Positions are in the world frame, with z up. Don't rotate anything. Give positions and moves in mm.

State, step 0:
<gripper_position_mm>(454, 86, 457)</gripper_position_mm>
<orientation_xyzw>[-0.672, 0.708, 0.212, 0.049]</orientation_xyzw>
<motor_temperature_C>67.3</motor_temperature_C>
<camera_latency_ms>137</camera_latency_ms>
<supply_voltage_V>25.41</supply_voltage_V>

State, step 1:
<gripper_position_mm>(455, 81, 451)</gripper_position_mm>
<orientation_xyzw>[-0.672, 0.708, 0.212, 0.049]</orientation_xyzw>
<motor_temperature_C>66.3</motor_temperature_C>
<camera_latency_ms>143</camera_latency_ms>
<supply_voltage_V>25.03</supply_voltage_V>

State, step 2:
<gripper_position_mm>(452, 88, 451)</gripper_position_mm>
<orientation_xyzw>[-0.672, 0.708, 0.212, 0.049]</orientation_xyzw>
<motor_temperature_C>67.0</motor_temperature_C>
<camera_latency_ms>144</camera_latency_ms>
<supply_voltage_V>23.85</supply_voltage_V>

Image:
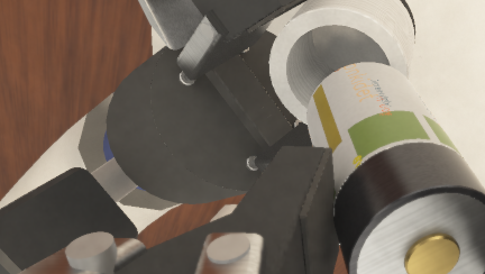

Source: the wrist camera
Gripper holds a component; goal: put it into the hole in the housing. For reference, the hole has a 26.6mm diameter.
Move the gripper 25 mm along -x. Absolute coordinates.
(427, 88, 451)
